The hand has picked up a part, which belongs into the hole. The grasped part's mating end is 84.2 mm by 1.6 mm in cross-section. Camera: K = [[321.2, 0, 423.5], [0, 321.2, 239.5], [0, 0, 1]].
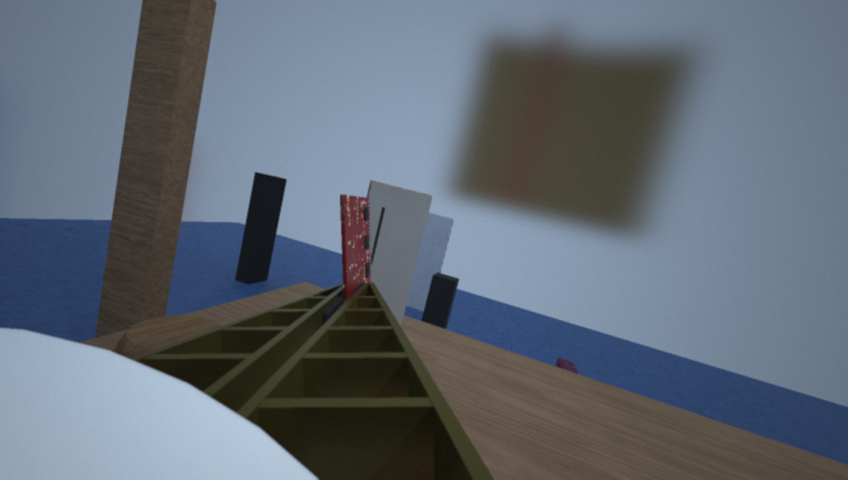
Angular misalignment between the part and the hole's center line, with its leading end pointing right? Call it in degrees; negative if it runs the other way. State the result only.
+10

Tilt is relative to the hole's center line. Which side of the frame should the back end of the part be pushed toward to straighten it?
Right

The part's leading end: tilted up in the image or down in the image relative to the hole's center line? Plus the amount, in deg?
Down, 2°

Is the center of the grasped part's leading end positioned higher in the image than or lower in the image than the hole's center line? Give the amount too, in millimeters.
Higher, 5.0 mm

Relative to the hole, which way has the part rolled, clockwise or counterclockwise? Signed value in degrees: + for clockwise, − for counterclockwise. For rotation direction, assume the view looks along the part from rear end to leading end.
-14
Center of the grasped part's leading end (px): (370, 275)
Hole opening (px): (368, 274)
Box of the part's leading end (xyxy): [366, 201, 373, 345]
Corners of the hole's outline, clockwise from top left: (381, 209), (384, 210), (356, 335), (352, 335)
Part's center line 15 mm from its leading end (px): (365, 281)
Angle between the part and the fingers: 0°

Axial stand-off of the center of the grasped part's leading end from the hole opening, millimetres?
Can't tell exactly from nearly end-on: about 14 to 35 mm. A side view would settle it.
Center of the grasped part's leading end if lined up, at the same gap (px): (368, 284)
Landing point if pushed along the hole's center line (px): (369, 266)
